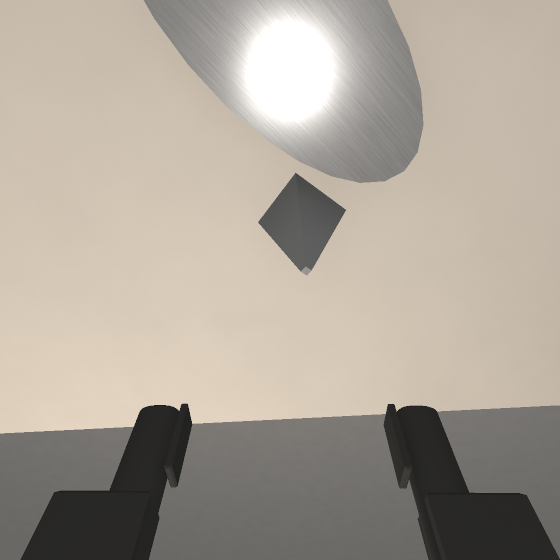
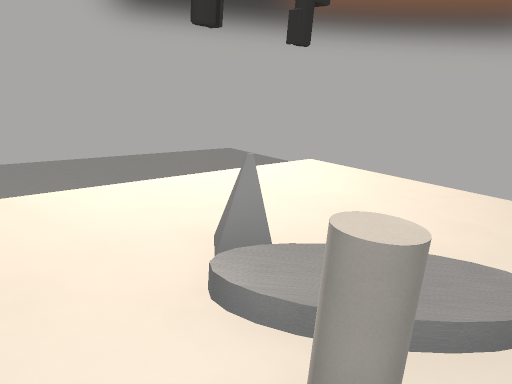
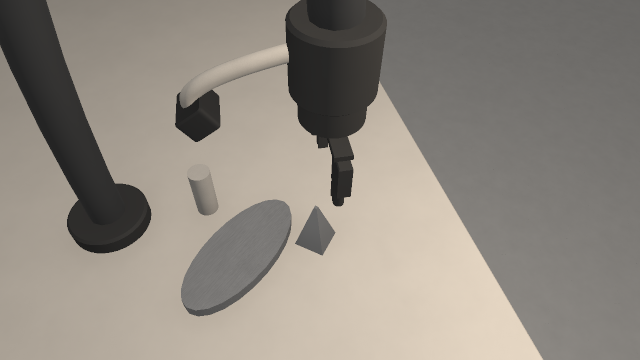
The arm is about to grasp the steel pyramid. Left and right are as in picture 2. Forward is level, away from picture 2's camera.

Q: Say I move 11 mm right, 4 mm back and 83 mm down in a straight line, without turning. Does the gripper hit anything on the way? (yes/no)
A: no
